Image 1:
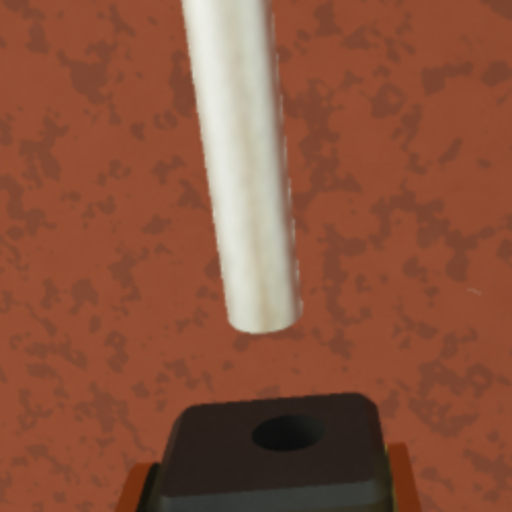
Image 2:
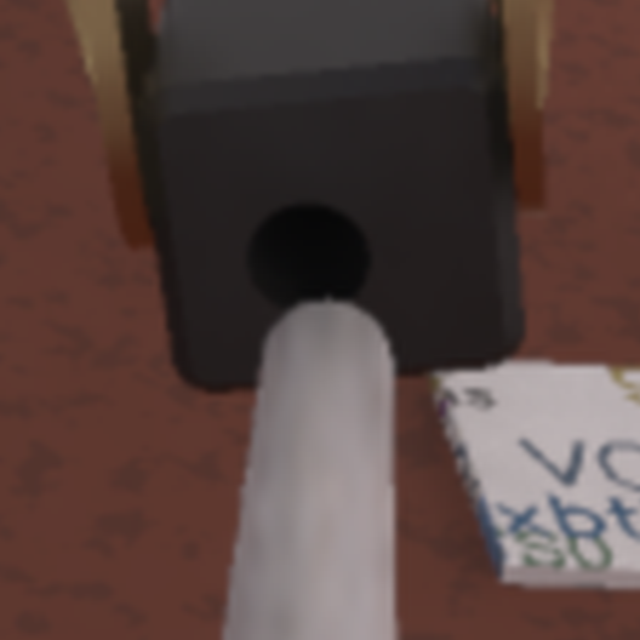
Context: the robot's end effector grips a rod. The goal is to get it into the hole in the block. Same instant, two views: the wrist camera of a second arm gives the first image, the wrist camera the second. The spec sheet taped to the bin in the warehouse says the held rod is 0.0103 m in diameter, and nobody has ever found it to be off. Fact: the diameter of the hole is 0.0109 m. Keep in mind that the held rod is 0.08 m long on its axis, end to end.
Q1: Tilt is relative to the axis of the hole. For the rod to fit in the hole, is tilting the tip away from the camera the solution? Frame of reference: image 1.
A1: No
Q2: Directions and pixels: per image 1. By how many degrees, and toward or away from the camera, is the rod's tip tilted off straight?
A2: 9 degrees, away from the camera.
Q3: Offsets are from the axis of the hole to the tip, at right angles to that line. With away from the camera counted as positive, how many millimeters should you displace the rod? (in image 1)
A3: -1 mm
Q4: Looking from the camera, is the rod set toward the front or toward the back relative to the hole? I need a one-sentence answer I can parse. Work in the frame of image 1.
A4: It is set toward the back.
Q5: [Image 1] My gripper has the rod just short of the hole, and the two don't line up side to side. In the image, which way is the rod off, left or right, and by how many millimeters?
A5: Left, 2 mm
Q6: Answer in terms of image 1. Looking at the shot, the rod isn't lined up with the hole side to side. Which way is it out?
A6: Left
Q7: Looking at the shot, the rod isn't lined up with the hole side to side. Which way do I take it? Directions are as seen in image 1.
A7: Right
